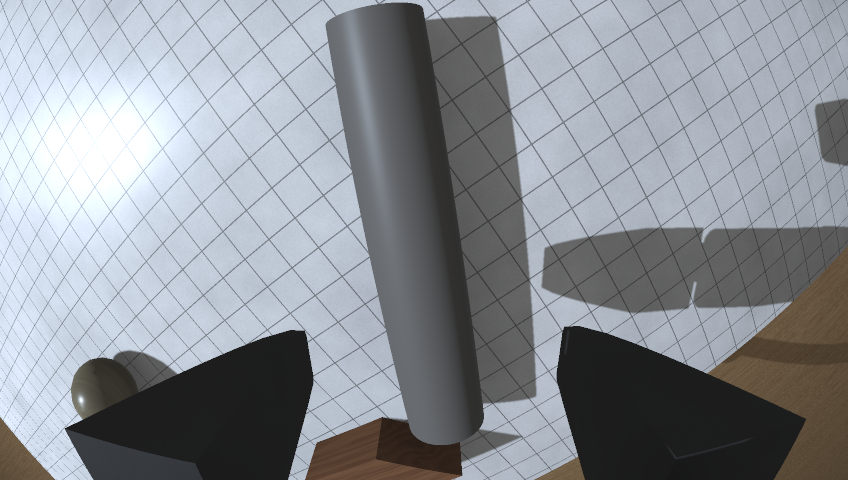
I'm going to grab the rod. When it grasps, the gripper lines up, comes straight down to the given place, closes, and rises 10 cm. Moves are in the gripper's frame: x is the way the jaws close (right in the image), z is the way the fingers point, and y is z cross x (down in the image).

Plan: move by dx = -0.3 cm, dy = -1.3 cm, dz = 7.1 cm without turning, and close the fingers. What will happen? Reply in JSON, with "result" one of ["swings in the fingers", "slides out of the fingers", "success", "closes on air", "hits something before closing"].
{"result": "success"}
